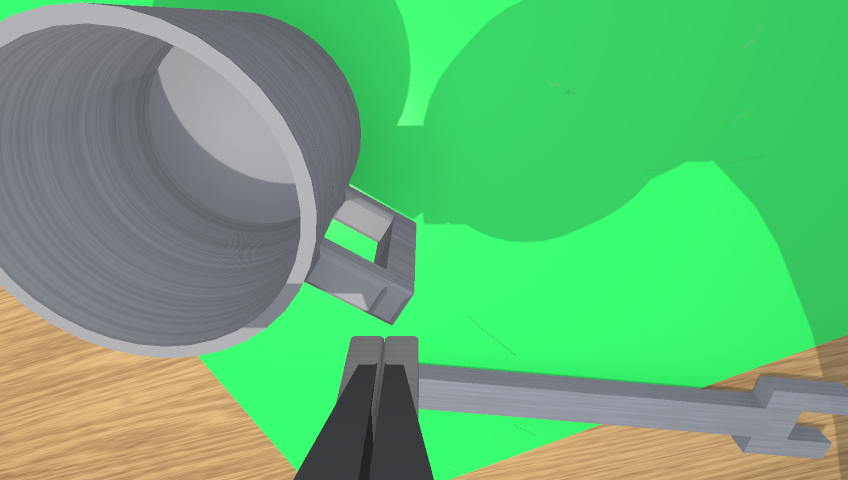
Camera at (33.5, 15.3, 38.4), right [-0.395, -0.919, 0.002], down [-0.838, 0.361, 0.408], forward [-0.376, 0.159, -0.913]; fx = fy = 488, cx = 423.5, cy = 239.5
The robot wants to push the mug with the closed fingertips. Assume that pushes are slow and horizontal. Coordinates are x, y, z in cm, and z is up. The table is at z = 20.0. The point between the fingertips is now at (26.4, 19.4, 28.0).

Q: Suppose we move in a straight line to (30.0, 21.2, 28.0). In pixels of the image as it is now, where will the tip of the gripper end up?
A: (252, 272)

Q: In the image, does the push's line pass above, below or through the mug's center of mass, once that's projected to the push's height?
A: Through it

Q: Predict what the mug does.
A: It slides along with almost no turn.

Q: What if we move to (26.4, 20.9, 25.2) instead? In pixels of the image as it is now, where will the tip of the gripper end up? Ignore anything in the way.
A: (348, 321)

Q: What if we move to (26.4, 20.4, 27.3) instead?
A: (354, 355)

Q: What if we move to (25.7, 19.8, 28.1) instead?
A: (381, 386)

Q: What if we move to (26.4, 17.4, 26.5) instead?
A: (452, 304)

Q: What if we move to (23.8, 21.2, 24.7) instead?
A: (375, 371)
